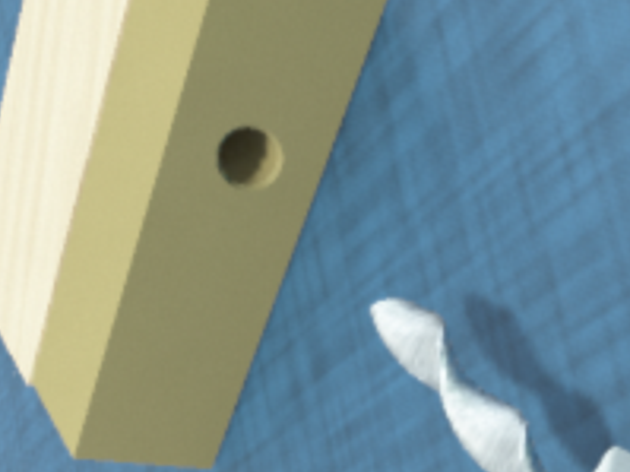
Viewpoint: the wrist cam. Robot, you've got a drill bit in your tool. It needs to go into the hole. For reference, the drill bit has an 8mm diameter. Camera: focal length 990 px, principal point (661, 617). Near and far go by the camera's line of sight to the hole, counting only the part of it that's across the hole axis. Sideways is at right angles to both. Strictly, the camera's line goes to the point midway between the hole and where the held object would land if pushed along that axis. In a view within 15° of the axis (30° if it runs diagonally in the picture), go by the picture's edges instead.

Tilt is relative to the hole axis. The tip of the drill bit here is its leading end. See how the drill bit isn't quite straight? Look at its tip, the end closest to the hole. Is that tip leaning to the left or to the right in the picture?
Right

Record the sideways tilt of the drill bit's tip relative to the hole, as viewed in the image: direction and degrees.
Right, 1.8°

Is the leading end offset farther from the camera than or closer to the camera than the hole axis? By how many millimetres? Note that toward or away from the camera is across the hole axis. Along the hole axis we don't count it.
4 mm closer

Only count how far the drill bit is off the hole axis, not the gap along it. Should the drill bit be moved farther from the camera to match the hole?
Yes

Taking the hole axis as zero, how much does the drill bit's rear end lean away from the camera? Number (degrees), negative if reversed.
0.2

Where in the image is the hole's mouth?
(250, 158)

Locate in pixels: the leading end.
(398, 311)

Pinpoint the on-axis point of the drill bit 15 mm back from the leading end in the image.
(452, 379)

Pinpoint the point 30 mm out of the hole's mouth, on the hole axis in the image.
(334, 256)

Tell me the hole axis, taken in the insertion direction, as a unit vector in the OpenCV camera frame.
[-0.59, -0.67, 0.44]

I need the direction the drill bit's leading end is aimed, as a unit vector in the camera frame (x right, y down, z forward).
[-0.57, -0.70, 0.44]

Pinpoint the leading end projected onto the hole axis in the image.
(406, 339)

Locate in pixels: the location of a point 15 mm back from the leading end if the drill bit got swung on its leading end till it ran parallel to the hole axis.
(455, 376)

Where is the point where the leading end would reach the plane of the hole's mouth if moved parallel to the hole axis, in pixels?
(239, 130)
